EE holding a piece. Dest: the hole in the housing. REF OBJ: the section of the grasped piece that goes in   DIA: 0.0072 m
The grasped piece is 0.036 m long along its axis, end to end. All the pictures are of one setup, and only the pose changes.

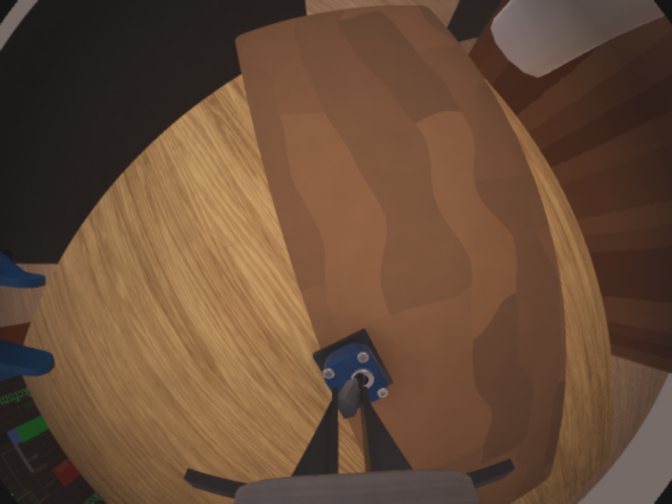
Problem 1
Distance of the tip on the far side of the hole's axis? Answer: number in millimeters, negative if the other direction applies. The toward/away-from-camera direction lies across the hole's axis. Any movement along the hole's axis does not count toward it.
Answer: -3
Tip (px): (360, 378)
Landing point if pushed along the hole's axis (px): (360, 376)

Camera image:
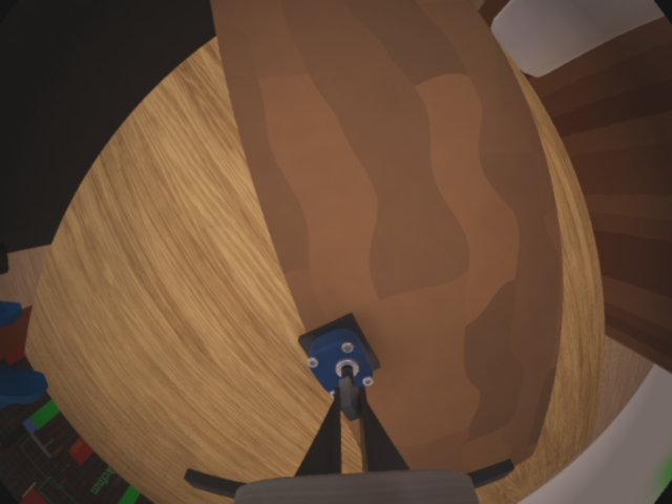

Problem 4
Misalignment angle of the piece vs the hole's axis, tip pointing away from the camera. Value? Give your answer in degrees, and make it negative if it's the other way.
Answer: +0.1

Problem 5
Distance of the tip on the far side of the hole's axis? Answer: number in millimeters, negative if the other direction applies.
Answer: 0
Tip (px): (347, 371)
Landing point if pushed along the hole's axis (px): (347, 370)

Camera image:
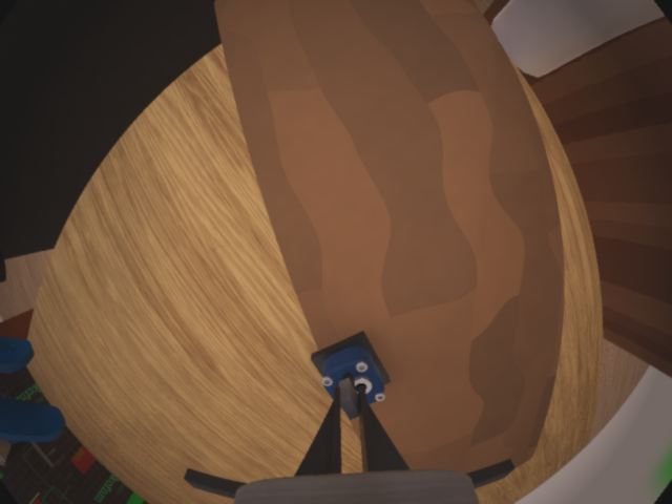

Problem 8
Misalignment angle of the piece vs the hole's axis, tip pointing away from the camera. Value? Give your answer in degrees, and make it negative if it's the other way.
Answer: +10.1

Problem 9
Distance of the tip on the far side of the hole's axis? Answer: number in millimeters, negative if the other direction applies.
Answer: -10
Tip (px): (347, 377)
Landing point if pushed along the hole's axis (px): (347, 376)

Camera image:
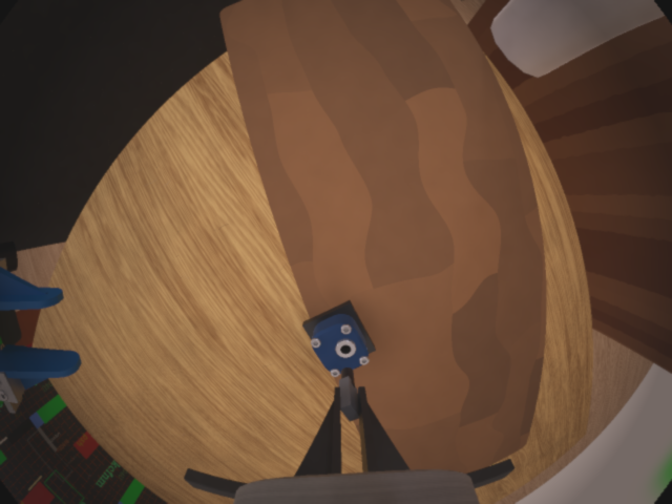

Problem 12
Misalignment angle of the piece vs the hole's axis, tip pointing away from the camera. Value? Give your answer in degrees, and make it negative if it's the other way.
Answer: 0.0

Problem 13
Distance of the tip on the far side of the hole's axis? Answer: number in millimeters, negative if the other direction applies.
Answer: 0
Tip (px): (347, 371)
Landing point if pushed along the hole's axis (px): (345, 349)

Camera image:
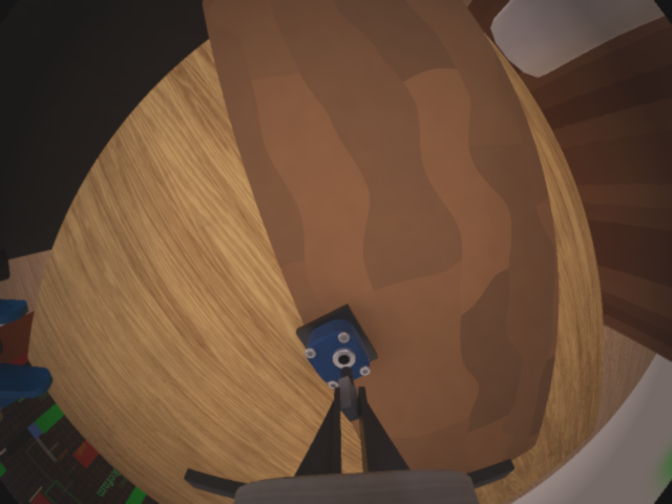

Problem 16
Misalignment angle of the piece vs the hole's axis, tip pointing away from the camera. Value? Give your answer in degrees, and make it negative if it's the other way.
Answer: -1.7

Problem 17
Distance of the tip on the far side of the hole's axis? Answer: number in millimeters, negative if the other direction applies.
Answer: +3
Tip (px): (346, 370)
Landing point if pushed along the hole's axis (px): (345, 363)

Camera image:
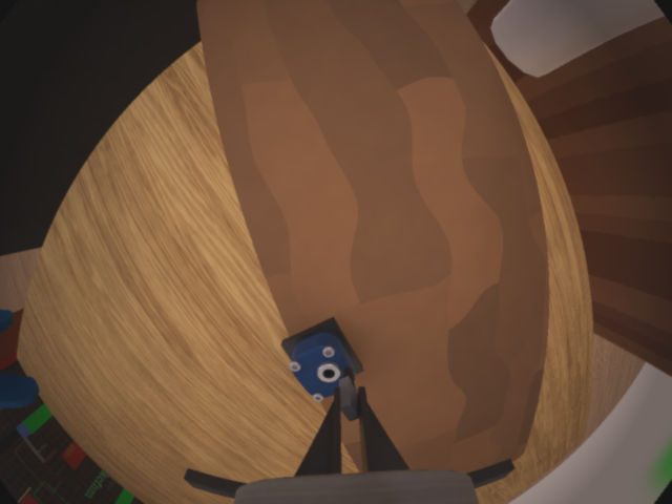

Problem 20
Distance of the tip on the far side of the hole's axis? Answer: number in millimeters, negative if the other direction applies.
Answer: -3
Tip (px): (347, 371)
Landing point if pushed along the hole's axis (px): (346, 369)

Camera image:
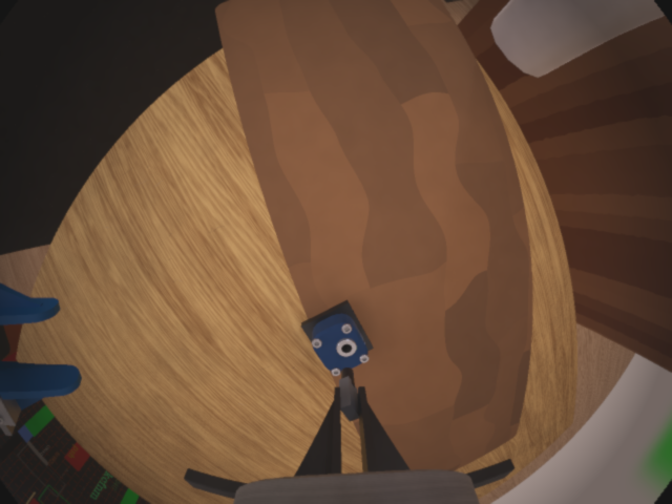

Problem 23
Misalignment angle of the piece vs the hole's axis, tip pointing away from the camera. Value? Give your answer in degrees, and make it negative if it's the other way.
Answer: +1.2

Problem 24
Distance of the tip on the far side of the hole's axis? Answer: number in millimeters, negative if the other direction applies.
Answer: -2
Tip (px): (347, 371)
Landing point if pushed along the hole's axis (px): (342, 347)

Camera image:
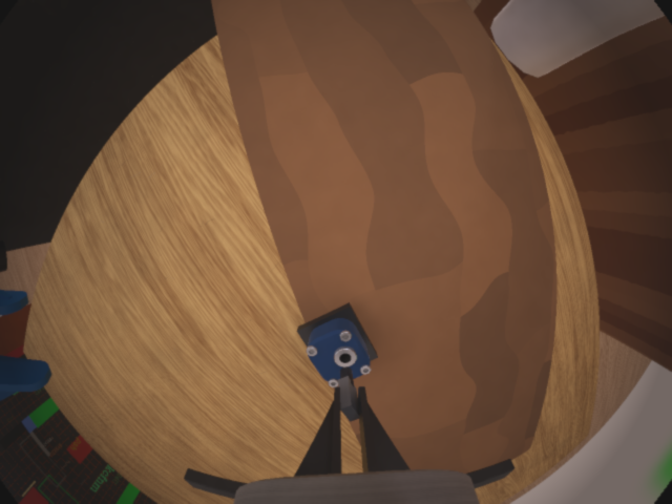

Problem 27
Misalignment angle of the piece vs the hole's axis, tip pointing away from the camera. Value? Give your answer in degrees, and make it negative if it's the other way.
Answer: -0.8

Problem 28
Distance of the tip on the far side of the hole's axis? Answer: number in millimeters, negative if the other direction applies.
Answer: +4
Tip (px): (345, 371)
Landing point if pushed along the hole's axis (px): (345, 363)
